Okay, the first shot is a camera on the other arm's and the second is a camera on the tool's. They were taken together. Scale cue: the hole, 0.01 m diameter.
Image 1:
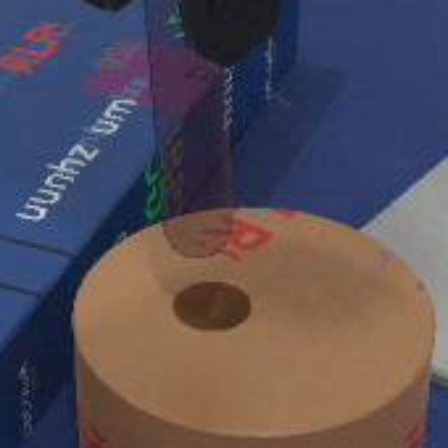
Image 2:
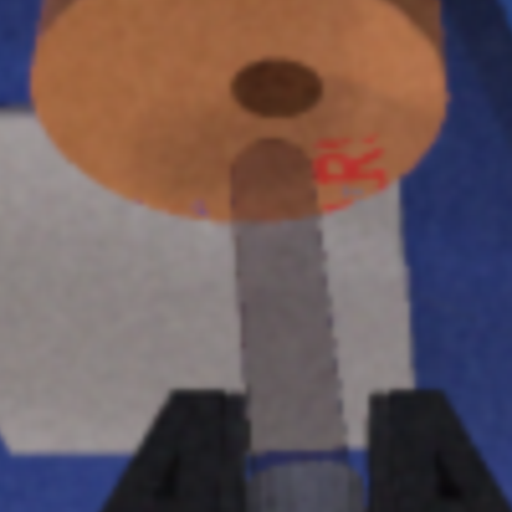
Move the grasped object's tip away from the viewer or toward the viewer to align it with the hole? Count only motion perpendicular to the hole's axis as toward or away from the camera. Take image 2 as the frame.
away

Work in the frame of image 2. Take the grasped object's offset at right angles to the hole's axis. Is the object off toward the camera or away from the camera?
toward the camera

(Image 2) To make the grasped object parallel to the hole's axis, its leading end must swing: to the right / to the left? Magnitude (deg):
right, 5 degrees

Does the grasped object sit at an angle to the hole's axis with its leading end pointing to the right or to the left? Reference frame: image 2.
left
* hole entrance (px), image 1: [212, 306]
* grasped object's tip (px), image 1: [199, 252]
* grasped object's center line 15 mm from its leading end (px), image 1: [192, 143]
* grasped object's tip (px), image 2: [269, 147]
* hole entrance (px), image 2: [276, 89]
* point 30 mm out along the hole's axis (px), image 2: [272, 330]
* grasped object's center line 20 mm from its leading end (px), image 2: [285, 316]
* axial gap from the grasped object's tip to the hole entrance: 10 mm
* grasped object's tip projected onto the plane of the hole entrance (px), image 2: [271, 71]
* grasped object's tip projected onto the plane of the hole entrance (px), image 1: [199, 318]

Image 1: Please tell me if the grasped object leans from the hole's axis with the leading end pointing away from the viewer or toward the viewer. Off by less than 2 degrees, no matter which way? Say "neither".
toward

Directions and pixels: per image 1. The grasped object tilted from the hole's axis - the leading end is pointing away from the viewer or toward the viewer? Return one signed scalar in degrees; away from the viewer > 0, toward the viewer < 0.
-4

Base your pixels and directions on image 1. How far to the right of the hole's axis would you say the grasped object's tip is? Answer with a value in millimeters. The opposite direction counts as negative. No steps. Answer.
-2

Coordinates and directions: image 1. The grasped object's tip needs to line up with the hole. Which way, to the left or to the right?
right
